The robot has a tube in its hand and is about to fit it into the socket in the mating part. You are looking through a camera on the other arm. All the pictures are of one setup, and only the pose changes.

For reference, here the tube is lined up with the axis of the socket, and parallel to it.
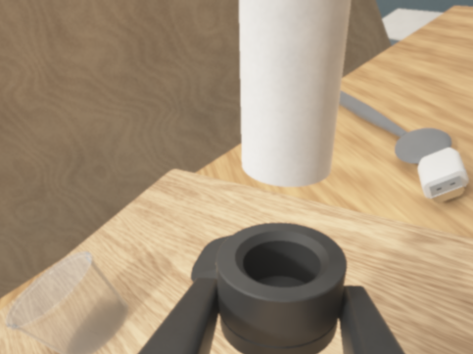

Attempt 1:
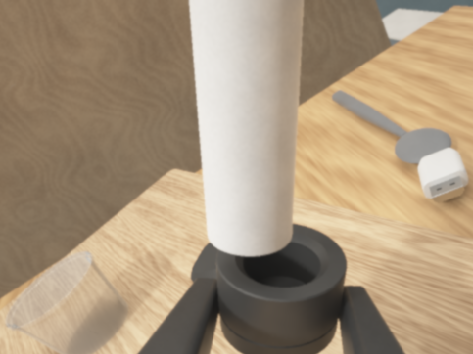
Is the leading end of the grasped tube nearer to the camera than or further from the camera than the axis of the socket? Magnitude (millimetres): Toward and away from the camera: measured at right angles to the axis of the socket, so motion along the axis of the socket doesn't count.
4.0 mm nearer
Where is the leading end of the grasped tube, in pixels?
(250, 233)
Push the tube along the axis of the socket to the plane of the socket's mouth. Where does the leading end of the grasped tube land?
(250, 265)
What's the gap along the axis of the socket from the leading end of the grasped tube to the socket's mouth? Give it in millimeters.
10.0 mm

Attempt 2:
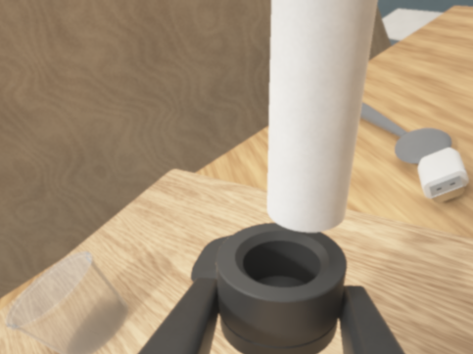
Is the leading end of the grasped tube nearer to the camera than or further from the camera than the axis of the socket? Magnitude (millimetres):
6.0 mm further
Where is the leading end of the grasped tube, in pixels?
(306, 210)
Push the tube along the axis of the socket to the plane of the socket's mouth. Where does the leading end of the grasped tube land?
(303, 245)
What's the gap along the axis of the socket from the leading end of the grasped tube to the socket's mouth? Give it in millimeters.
11.3 mm
